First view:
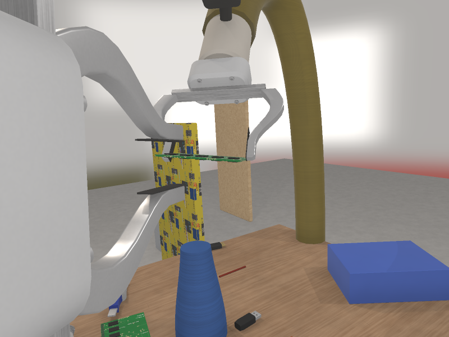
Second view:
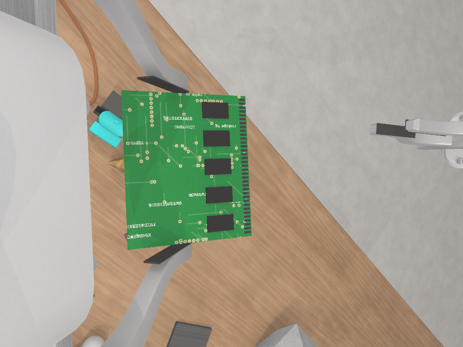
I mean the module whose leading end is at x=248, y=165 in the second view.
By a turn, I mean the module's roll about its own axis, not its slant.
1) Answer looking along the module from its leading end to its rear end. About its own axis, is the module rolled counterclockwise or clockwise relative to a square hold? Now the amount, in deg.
5° clockwise
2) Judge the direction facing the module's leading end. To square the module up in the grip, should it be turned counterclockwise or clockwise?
Counterclockwise
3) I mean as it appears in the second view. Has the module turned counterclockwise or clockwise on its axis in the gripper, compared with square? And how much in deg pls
5° counterclockwise
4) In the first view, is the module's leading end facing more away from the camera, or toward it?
Toward
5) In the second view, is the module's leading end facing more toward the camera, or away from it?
Away
